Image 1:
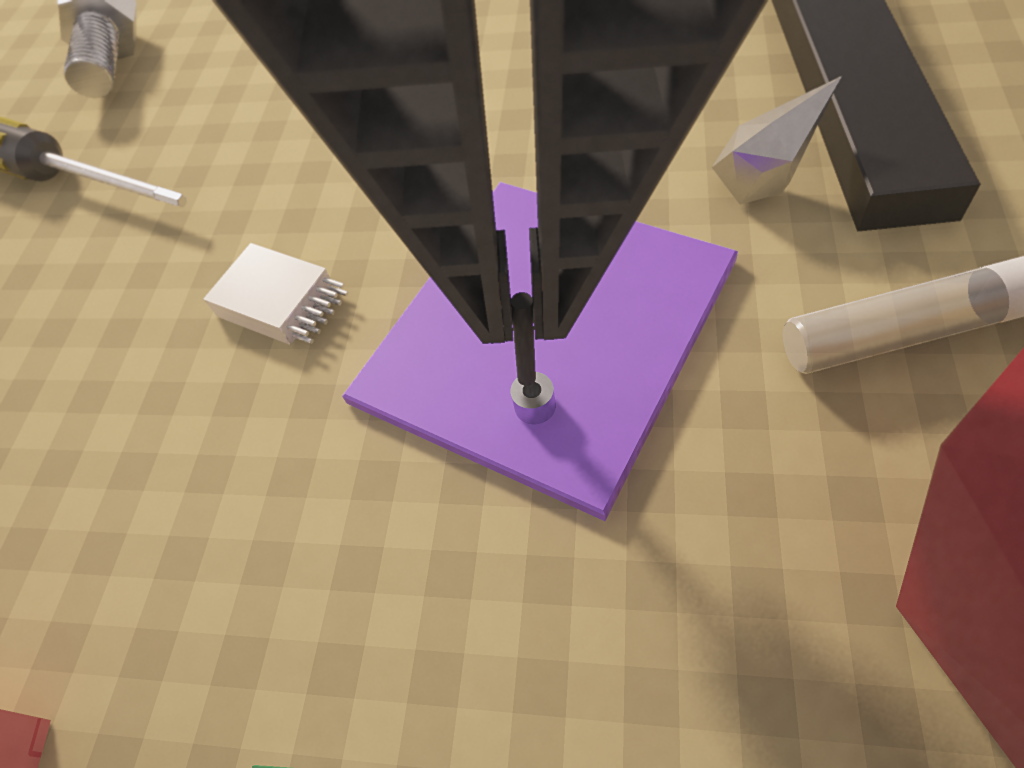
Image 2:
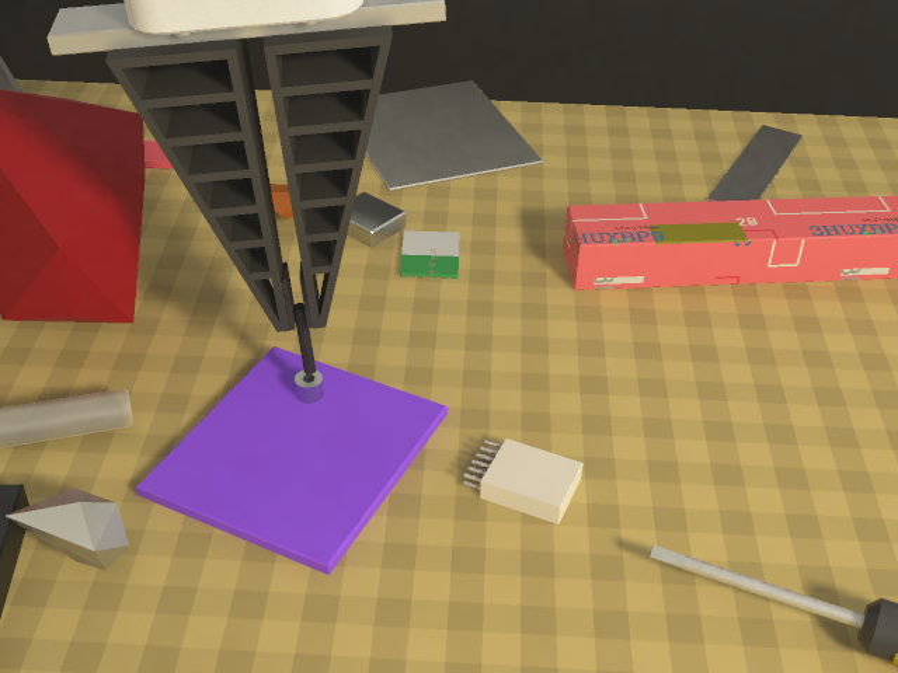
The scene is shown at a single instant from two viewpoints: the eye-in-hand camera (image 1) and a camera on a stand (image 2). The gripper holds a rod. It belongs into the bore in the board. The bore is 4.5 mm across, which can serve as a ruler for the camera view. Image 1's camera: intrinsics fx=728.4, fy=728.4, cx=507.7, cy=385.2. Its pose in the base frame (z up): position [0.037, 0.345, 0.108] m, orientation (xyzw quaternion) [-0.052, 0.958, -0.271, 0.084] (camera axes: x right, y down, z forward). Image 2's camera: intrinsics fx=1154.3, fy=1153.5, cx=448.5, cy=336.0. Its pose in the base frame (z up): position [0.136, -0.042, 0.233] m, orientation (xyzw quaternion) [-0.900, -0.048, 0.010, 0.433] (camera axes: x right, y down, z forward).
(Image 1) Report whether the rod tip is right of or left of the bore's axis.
left
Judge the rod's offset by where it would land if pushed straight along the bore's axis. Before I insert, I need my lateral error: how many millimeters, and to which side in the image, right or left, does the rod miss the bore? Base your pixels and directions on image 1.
0.6 mm, left
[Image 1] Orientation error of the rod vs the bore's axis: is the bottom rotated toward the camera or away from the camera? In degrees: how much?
away, 1°
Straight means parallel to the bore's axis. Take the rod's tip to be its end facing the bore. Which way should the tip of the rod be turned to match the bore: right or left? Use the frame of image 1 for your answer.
Right
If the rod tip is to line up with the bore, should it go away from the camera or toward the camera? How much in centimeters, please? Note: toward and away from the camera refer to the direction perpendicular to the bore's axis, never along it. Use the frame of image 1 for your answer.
toward, 0.08 cm
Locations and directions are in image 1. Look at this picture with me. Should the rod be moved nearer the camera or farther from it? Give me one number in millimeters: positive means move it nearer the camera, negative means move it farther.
+0.8 mm
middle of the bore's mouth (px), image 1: [531, 389]
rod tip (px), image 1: [526, 377]
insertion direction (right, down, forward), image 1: [0.13, 0.53, 0.84]
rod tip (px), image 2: [310, 370]
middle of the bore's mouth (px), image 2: [308, 378]
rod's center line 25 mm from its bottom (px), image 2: [300, 313]
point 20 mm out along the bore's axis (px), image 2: [305, 333]
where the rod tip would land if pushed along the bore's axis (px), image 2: [310, 379]
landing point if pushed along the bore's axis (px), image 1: [528, 387]
